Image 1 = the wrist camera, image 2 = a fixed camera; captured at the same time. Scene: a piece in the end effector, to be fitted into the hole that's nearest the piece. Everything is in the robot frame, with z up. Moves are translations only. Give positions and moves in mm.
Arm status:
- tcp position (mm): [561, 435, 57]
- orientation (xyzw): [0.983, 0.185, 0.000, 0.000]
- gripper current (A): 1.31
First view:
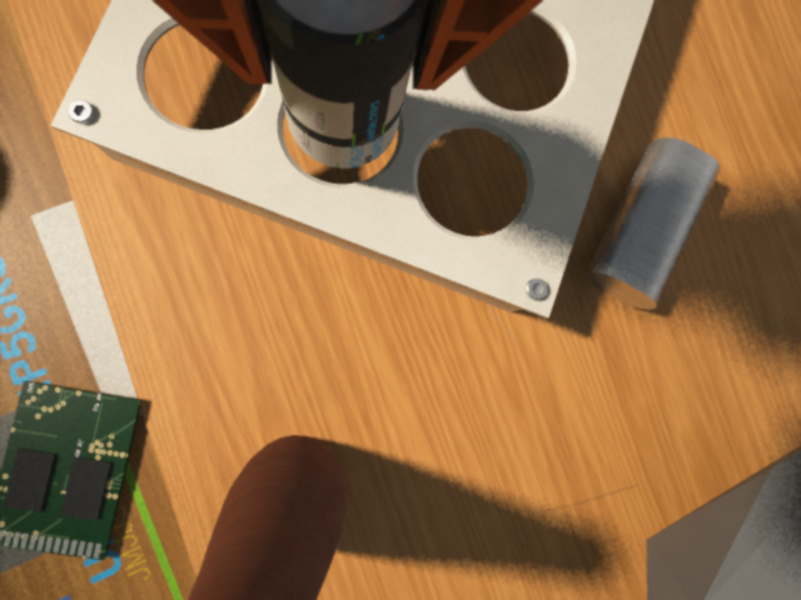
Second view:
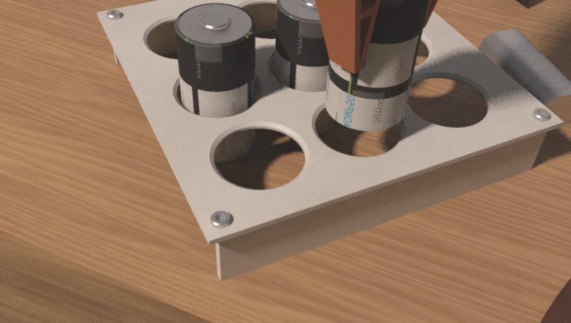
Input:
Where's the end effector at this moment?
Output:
[561, 435, 57]

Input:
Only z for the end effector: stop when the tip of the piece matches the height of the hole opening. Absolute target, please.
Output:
[561, 435, 49]
